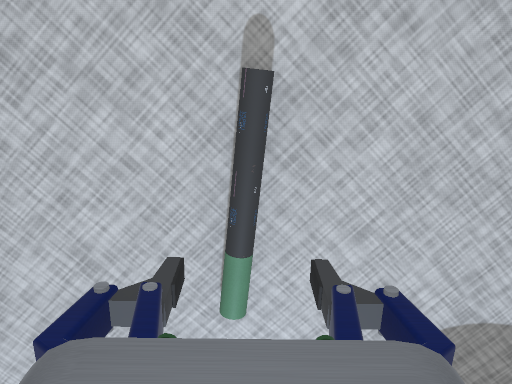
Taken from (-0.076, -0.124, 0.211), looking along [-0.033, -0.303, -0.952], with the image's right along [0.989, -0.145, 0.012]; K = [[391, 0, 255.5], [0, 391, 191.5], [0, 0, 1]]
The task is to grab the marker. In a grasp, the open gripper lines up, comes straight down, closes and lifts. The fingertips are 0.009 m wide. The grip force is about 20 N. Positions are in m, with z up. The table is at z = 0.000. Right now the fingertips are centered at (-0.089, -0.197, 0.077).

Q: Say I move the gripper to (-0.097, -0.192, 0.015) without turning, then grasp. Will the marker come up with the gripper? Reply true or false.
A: false
